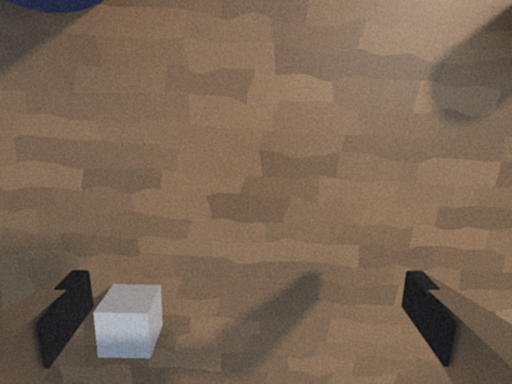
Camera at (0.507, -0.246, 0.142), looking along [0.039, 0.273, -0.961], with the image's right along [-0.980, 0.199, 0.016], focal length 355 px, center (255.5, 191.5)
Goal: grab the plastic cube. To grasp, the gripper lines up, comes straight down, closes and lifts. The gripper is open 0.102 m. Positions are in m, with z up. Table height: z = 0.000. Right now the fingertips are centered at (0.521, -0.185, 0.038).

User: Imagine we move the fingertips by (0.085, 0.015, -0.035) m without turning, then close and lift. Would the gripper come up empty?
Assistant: No

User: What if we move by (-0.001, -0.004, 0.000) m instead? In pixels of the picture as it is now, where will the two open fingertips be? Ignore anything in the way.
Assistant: (92, 277) and (405, 277)

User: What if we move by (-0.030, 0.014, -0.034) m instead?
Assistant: (205, 260) and (442, 261)

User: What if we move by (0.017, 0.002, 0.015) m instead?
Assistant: (15, 333) and (367, 332)
